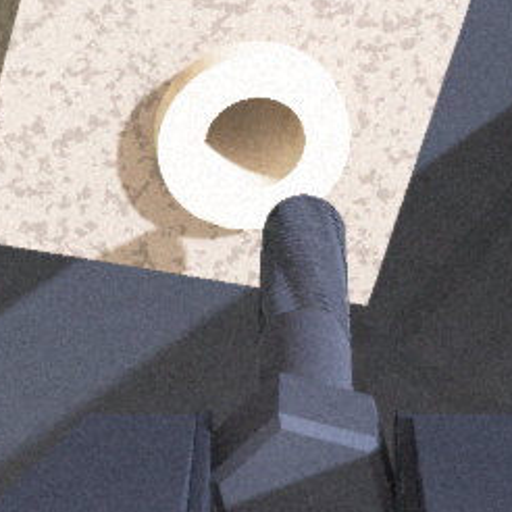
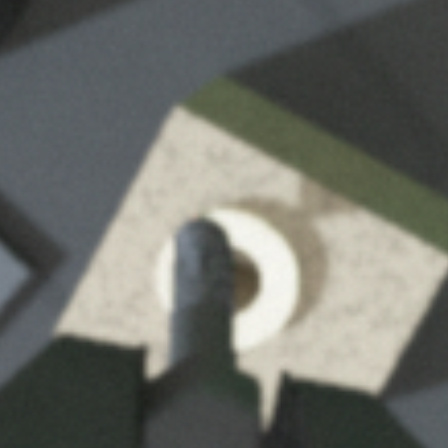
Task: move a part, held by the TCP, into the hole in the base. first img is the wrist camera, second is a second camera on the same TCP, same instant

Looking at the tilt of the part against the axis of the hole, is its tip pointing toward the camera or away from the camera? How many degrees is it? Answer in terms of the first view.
11° away
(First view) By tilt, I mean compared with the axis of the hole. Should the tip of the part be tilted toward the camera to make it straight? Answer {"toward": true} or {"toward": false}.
{"toward": true}
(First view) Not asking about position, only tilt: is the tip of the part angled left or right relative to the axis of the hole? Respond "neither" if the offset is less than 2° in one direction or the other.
Right
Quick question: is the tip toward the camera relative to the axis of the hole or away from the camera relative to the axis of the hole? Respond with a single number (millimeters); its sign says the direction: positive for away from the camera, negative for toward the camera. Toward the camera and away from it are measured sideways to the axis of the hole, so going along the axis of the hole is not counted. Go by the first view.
5
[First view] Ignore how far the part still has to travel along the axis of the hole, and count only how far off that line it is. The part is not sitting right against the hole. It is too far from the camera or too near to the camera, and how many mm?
Too far from the camera, by 5 mm.
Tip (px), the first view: [303, 231]
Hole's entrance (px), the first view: [254, 143]
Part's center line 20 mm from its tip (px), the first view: [303, 347]
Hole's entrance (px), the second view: [226, 280]
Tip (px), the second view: [202, 243]
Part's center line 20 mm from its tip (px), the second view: [202, 329]
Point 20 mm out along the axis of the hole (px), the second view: [197, 330]
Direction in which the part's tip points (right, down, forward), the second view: [0.00, -0.25, 0.97]
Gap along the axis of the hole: 5 mm
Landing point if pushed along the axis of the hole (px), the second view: [210, 232]
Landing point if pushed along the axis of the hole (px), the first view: [290, 195]
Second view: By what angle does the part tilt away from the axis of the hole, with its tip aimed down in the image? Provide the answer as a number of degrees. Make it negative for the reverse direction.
-10
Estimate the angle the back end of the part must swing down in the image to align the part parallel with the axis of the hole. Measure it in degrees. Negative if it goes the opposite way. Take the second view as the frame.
-10
